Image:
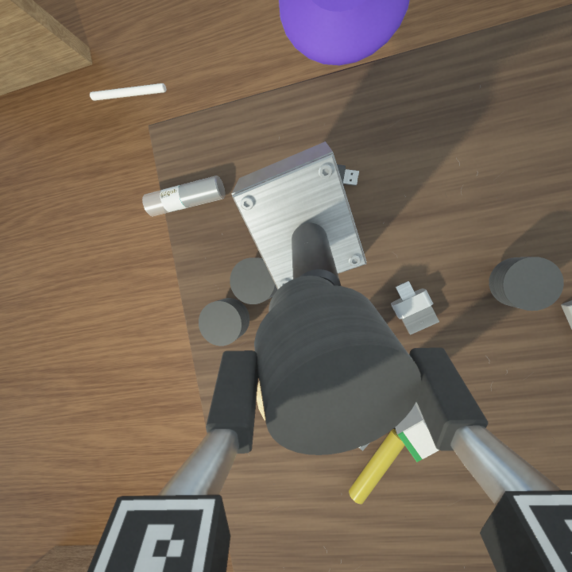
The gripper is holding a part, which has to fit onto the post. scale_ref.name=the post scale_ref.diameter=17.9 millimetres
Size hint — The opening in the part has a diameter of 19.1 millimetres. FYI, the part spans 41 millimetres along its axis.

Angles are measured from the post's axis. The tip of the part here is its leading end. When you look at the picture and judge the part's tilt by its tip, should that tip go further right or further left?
The tip should go further right.
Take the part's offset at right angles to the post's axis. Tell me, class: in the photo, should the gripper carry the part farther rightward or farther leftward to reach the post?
It should carry it farther rightward.
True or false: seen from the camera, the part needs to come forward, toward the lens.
False
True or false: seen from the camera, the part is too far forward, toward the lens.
True
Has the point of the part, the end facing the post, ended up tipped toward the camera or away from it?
Toward the camera
